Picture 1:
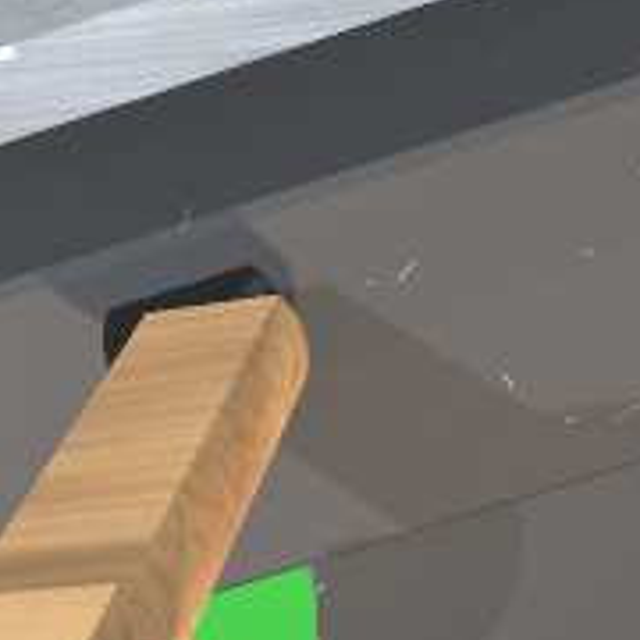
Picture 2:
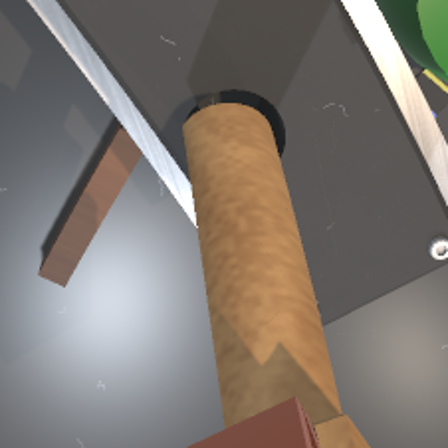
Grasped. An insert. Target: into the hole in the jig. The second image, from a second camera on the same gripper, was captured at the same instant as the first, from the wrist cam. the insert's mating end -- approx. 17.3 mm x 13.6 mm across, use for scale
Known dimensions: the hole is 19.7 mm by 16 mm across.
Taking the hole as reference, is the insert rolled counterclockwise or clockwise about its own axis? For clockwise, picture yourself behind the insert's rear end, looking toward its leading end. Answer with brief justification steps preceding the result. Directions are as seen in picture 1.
Across its leading end, its midline runs from (156, 354) to (297, 335)
Matched to the hole, that would run from (156, 357) to (296, 332)
So it's rolled about 2° clockwise
So: clockwise
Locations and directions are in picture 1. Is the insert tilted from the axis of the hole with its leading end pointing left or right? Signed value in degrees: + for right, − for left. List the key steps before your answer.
Leading end at (225, 345)
50 mm back along its center line: (89, 594)
If it were straight, that would be at (307, 630)
The difference has a component of 201.0 px left
At about 12.48 px/mm, that's 201.0 / 12.48 = 16.1 mm
Its rear end leans asin(16.1 / 50) = 19° that way, so its leading end points right
So: +19
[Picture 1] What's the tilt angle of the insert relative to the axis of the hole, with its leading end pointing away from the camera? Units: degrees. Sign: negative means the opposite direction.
+7
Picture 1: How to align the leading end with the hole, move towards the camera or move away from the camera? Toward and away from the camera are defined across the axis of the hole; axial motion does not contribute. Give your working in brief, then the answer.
Picture 1: leading end at (225, 345), hole at (197, 337)
Picture 2: leading end at (224, 137), hole at (233, 138)
Let g be the gap along the axis, d the offset away from picture 1's camera, and s the offset to the right in picture 1
s ≈ 2.7 mm
In picture 1 it looks 1.4 mm out along the axis: 0.46 g + 0.89 d - 0.01 s = 1.4
In picture 2 it looks -1.6 mm across the axis (right is positive): 0.98 d - 0.19 s = -1.6
Solving: g = 5.2 mm, d = -1.1 mm
So: away
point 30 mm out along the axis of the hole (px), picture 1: (235, 485)
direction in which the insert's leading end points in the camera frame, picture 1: [0.34, -0.24, 0.91]
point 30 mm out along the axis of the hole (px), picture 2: (251, 194)
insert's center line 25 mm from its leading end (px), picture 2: (243, 230)
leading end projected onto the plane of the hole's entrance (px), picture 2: (222, 129)
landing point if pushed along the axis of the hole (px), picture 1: (219, 322)
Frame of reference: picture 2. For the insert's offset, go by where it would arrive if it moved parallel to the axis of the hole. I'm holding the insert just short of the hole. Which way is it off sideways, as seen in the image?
Left.
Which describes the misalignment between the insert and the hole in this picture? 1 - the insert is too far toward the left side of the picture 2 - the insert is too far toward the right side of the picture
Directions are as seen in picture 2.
1
